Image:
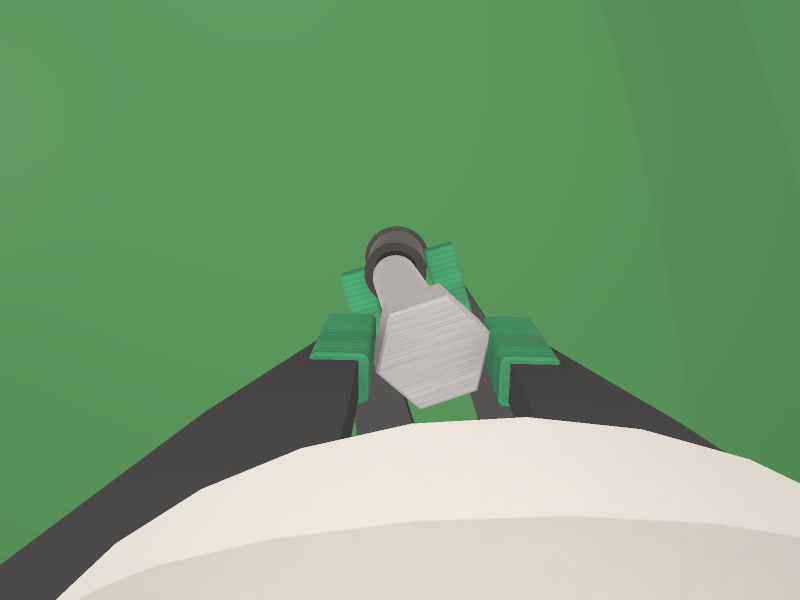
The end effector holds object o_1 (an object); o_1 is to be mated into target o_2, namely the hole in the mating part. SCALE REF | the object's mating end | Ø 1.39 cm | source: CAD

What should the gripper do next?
Swing the object's tail end 7° to the left, pivoting on its leading end. Then guide it straight in.
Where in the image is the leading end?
(395, 277)
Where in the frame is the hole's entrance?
(395, 273)
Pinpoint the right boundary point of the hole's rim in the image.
(418, 273)
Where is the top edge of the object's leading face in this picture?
(395, 255)
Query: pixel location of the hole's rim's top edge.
(395, 250)
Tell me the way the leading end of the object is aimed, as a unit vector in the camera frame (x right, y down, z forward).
[-0.10, -0.22, 0.97]
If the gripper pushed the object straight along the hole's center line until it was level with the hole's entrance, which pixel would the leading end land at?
(395, 274)
